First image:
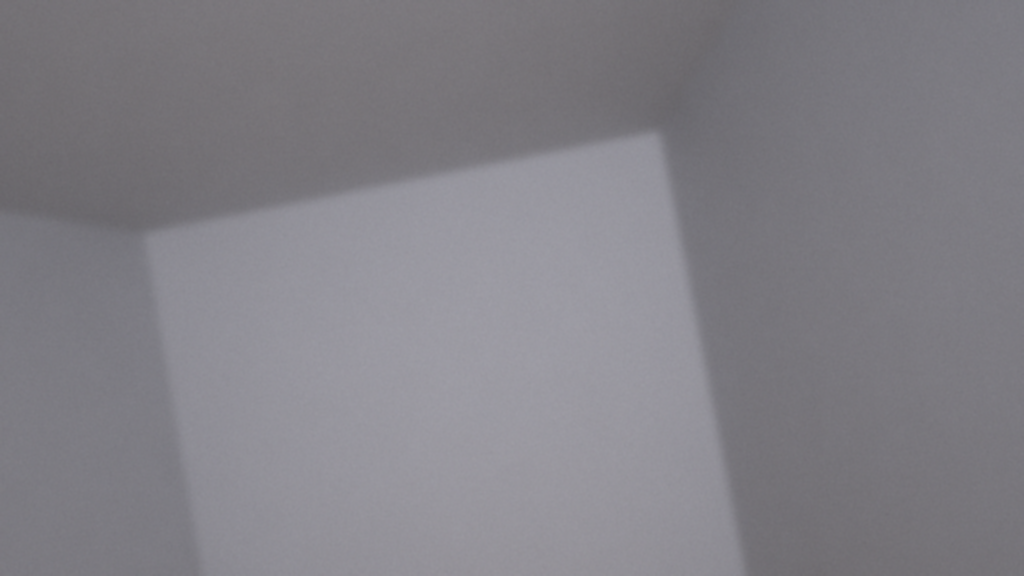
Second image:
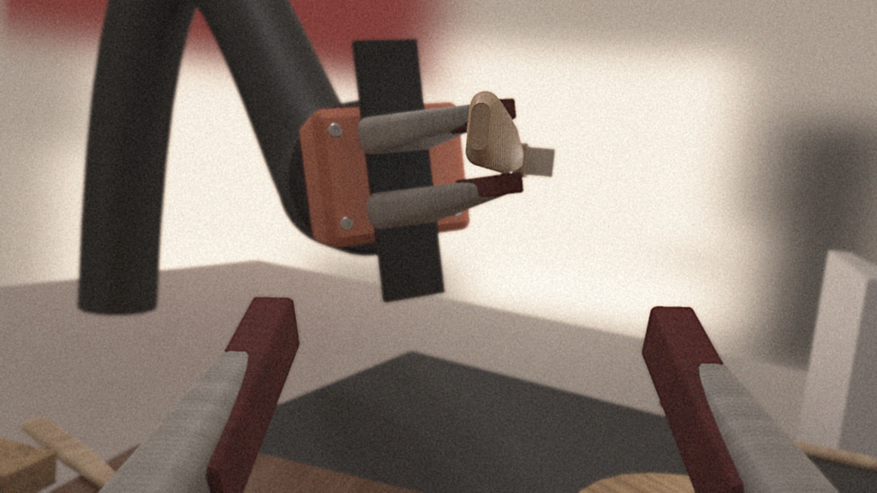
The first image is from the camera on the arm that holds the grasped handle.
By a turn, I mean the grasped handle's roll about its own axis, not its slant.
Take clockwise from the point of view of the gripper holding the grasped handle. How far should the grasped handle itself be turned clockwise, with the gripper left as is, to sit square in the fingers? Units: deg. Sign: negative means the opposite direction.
12
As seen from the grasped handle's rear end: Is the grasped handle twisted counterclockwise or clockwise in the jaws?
Counterclockwise
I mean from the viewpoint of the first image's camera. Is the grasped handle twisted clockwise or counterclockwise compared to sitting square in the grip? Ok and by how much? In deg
12 deg counterclockwise
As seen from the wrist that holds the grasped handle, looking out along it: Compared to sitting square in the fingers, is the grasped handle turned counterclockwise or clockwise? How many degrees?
12 deg counterclockwise
